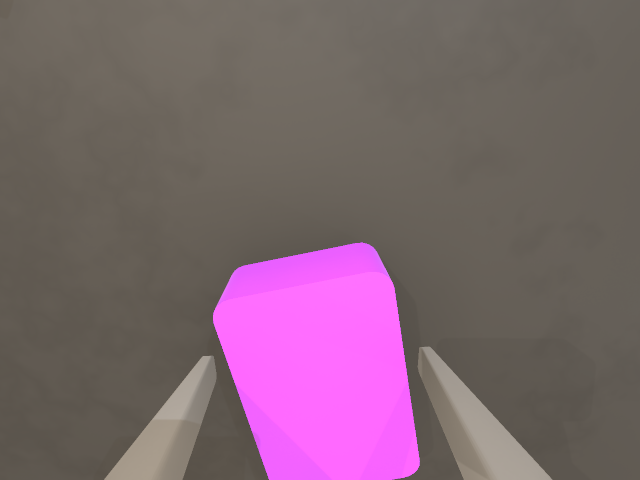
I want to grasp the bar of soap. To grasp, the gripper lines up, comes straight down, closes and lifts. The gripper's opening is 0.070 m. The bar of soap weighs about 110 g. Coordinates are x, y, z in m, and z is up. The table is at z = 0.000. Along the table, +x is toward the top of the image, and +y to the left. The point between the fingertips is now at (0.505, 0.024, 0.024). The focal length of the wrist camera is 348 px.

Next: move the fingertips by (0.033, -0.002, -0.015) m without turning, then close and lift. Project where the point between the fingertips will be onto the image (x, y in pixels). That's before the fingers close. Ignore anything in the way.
(321, 255)

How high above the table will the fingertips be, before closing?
0.009 m

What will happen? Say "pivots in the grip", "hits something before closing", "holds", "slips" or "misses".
slips

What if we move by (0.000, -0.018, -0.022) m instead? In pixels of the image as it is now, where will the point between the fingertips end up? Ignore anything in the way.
(359, 325)

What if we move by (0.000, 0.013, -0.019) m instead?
(283, 331)

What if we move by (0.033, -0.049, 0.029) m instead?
(527, 325)
